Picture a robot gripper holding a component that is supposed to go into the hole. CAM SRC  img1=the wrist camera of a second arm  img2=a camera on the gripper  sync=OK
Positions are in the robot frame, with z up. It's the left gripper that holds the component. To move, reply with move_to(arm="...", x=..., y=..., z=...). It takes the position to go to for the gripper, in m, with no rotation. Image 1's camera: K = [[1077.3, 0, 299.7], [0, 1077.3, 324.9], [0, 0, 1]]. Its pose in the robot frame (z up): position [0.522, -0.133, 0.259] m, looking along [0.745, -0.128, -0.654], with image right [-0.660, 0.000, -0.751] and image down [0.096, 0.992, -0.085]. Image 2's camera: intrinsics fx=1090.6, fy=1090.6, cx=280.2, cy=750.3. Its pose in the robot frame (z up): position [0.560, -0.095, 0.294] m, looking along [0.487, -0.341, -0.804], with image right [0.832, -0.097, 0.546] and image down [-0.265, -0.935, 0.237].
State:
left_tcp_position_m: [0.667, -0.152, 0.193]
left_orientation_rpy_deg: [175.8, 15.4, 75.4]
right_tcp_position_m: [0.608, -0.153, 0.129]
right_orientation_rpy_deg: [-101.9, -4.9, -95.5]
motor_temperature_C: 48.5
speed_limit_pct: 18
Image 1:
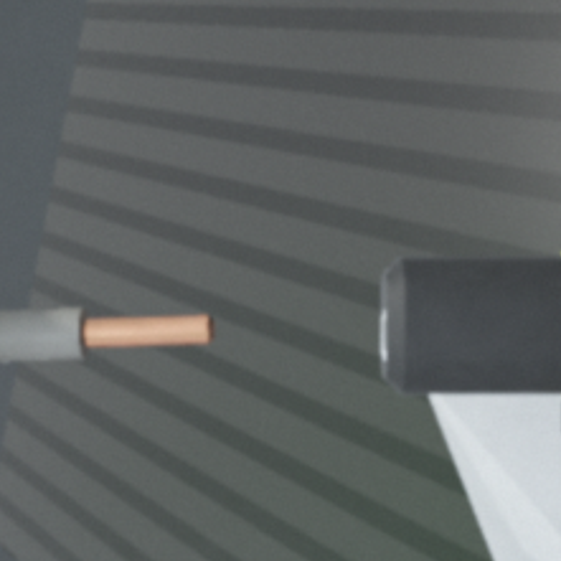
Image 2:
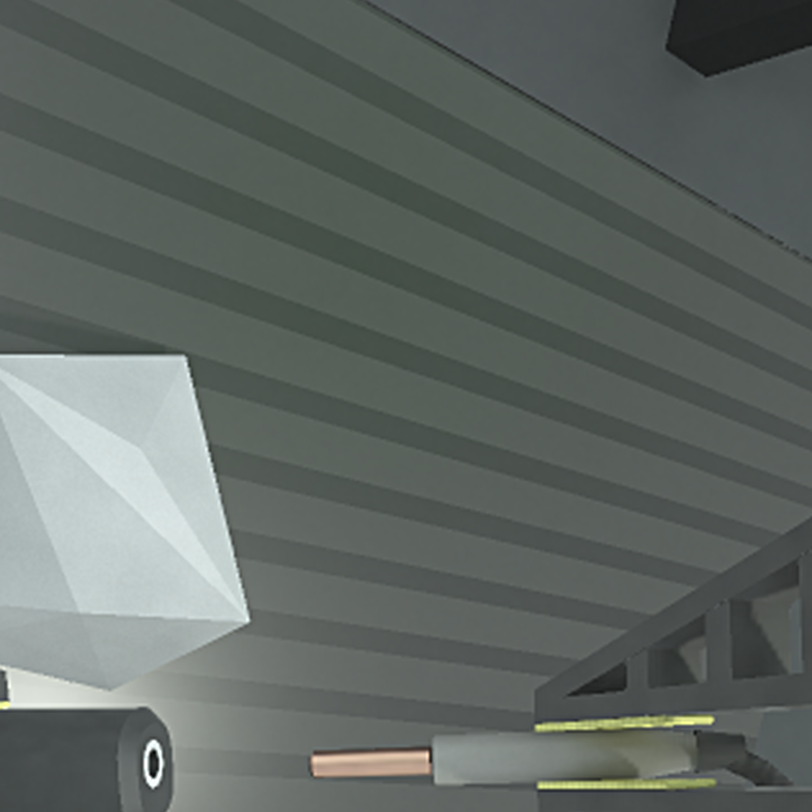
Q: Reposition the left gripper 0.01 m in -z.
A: move_to(arm="left", x=0.667, y=-0.152, z=0.183)
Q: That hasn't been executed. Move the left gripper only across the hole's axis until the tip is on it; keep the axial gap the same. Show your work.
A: Now at [0.667, -0.152, 0.193]
Move by [-0.002, 0.001, 0.002]
x: 0.667 - 0.002 = 0.665
y: -0.152 + 0.001 = -0.151
z: 0.193 + 0.002 = 0.195
=> move_to(arm="left", x=0.665, y=-0.151, z=0.195)
